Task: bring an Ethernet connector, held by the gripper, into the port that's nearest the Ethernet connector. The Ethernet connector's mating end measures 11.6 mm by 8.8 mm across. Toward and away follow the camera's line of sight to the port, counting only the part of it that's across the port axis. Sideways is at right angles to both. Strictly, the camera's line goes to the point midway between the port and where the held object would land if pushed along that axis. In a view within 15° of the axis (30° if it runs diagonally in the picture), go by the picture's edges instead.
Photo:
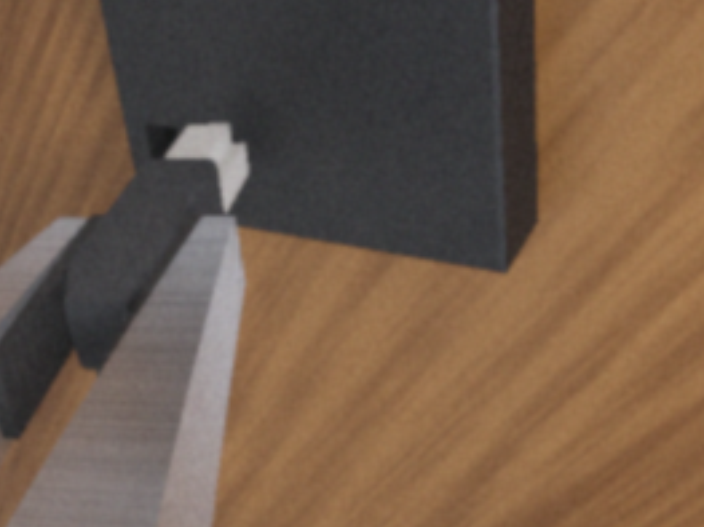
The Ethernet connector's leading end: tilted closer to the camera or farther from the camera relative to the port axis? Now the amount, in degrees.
17 deg farther
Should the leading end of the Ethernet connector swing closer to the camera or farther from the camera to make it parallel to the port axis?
Closer
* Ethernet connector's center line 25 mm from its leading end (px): (166,232)
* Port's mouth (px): (166,156)
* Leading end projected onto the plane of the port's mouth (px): (233,141)
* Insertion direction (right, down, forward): [0.30, -0.54, 0.79]
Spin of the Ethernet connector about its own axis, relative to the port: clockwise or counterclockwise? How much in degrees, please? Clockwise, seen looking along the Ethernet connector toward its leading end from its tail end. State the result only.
0 deg
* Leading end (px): (213,158)
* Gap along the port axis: 6 mm
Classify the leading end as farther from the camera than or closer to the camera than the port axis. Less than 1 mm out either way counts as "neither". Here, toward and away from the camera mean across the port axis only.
Closer
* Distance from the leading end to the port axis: 16 mm
